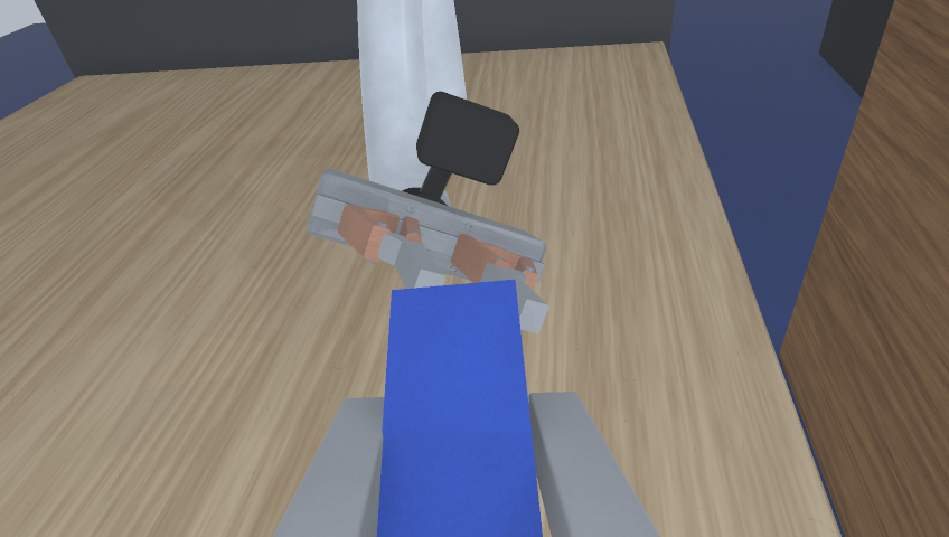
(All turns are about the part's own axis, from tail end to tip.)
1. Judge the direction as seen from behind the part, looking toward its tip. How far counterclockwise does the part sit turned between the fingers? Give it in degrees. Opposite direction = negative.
6
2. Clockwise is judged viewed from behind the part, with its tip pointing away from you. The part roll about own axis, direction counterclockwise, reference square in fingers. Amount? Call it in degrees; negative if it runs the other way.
6
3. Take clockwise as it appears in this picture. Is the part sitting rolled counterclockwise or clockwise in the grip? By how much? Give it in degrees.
counterclockwise, 6°
